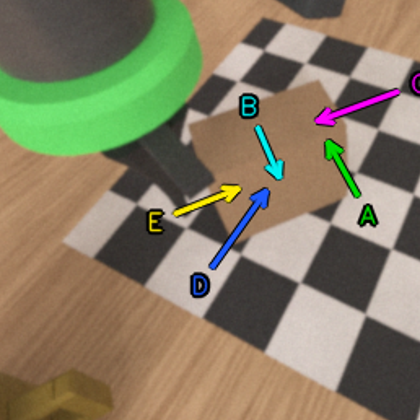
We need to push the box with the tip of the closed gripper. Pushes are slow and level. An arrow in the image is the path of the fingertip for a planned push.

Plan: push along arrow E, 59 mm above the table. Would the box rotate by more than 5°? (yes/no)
yes
